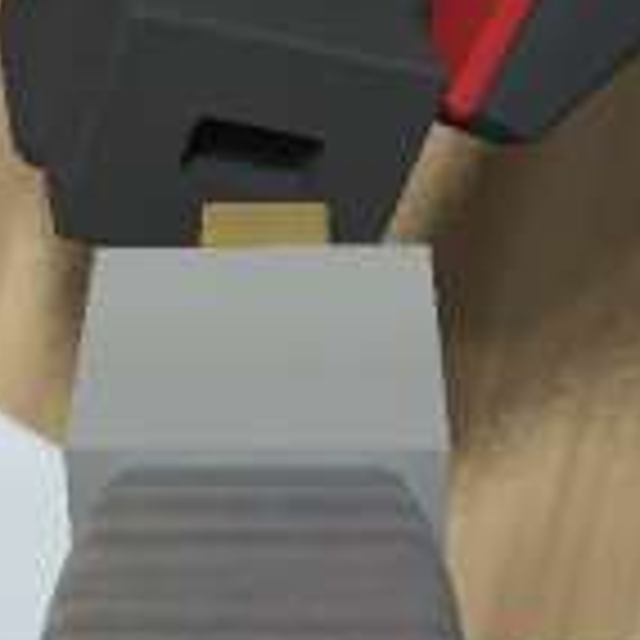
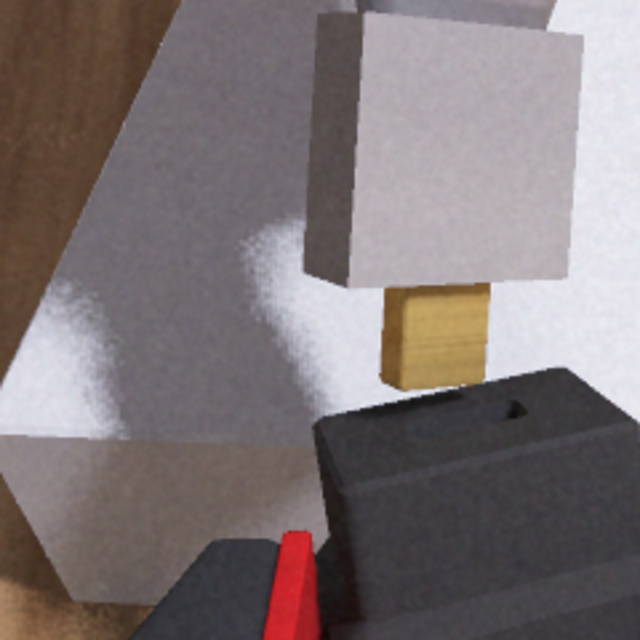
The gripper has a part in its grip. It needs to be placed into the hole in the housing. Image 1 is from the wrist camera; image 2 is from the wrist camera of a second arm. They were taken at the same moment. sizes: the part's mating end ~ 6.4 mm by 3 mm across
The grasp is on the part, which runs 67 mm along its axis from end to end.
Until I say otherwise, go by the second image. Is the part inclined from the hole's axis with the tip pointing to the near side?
yes
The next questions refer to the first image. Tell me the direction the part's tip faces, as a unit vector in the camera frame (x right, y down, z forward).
[0.05, -0.46, 0.88]
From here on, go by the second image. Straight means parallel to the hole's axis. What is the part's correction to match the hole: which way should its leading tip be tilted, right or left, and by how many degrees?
Right, 12 degrees
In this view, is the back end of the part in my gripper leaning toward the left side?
No
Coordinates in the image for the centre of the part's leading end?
(432, 382)
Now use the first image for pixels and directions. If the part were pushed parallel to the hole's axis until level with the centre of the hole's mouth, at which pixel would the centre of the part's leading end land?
(259, 205)
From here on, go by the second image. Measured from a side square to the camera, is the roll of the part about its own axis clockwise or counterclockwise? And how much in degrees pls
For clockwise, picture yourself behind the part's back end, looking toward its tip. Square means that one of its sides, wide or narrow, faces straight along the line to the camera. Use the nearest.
counterclockwise, 33 degrees
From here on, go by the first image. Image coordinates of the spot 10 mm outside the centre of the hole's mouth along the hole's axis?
(288, 270)
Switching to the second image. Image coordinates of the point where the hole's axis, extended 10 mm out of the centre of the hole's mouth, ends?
(444, 260)
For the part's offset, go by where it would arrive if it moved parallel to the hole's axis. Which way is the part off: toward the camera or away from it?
Away from the camera, 2.4 mm.
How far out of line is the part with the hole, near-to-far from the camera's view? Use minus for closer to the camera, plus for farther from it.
+2.4 mm
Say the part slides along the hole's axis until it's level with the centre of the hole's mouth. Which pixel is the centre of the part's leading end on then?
(436, 411)
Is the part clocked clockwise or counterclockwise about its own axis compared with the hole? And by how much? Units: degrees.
counterclockwise, 20 degrees
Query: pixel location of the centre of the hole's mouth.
(466, 418)
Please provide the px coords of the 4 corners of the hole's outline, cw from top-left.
(403, 422), (514, 398), (531, 414), (415, 440)
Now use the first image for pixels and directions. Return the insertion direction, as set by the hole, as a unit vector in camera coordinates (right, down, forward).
[-0.15, -0.51, 0.85]
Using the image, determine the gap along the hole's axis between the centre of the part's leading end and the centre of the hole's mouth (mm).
1.9 mm
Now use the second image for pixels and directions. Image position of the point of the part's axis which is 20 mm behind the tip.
(452, 68)
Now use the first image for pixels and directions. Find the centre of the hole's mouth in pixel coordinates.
(251, 158)
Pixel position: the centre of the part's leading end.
(265, 225)
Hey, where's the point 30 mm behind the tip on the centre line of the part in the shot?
(253, 622)
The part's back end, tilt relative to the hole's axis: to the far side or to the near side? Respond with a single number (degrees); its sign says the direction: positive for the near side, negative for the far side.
7
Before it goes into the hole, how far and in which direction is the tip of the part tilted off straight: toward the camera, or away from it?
7° away from the camera
